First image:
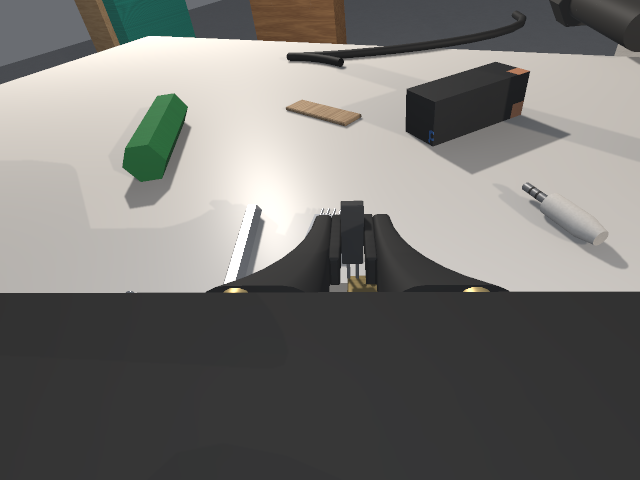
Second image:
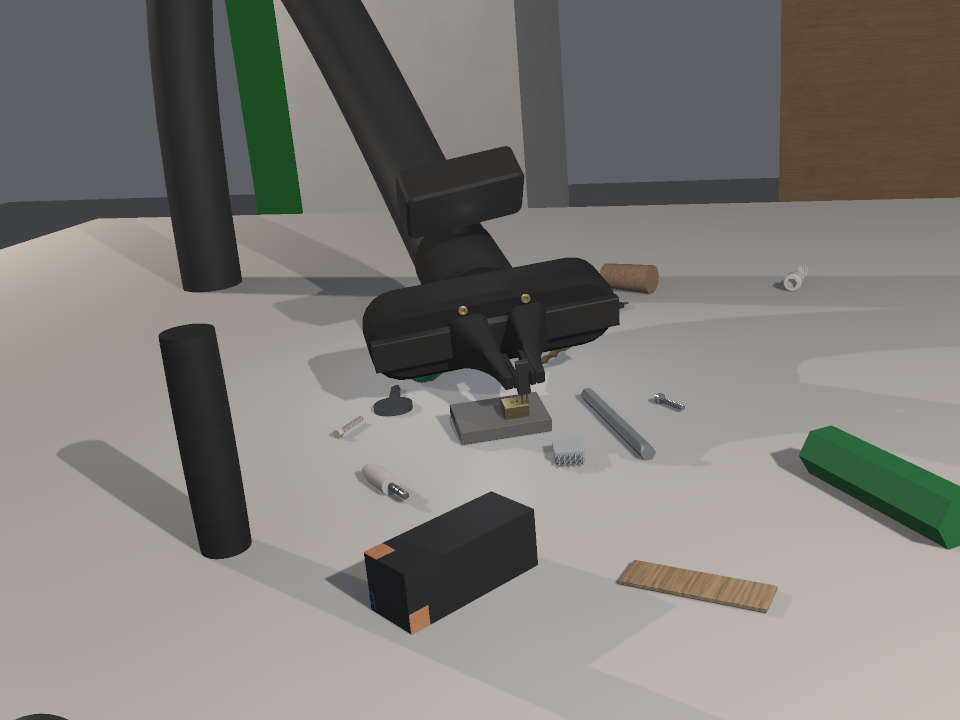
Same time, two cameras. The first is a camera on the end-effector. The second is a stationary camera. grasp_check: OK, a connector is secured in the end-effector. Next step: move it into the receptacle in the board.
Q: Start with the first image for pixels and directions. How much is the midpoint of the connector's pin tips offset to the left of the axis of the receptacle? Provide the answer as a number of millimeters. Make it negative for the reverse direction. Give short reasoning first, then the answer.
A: Leading end at [353, 277], receptacle at [369, 284]
Gap along the axis ≈ 0.2 mm
Pushed straight in, it lands at [353, 278]
Its miss has a component of 15.5 px left
Scale that way ≈ 3.47 px/mm
Offset = 15.5 / 3.47 = 4.5 mm
Answer: 4.5
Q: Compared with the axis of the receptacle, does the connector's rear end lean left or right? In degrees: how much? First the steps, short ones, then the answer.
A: Leading end at [353, 277]
20 mm back along its center line: [352, 216]
If it were straight, that would be at [348, 217]
The difference has a component of 3.8 px right
At about 3.74 px/mm, that's 3.8 / 3.74 = 1.0 mm
Its rear end leans asin(1.0 / 20) = 3° that way, so its leading end points left
Answer: Right, 3°
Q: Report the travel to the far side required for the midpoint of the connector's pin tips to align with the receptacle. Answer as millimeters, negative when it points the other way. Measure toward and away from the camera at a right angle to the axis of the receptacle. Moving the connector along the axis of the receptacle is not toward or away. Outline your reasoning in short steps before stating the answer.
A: The first image: leading end at [353, 277], receptacle at [369, 284]
The second image: leading end at [525, 403], receptacle at [514, 401]
Let g be the gap along the axis, d the offset away from the first image's camera, and s the offset to the right in the first image
s ≈ -4.5 mm
In the first image it looks 2.3 mm out along the axis: 0.79 g + 0.62 d + 0.02 s = 2.3
In the second image it looks -0.9 mm out along the axis: 0.87 g - 0.47 d - 0.13 s = -0.9
Solving: g = 0.2 mm, d = 3.6 mm
Answer: -3.6
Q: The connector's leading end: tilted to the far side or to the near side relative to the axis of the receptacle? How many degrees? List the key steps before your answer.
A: If it were straight, the connector would be seen about 53° from end-on
It's seen about 55° from end-on
Its rear end leans 55 - 53 = 2° to the far side, so its leading end points to the near side
Answer: Near side, 2°
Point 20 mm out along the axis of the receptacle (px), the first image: [365, 223]
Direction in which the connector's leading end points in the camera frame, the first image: [0.05, 0.88, 0.48]
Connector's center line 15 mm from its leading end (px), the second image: [522, 377]
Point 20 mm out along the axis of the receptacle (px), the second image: [513, 366]
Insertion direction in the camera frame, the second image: [0.05, 0.89, 0.46]
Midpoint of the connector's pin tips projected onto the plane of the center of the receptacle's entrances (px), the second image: [525, 403]
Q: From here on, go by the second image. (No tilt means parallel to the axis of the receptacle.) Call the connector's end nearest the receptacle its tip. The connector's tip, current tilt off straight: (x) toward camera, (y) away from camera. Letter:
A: y
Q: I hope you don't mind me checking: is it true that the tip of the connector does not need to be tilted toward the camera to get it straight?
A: No
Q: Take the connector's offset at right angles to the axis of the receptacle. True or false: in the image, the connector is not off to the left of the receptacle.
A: True
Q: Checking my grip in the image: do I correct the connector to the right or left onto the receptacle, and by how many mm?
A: Left, 5.2 mm
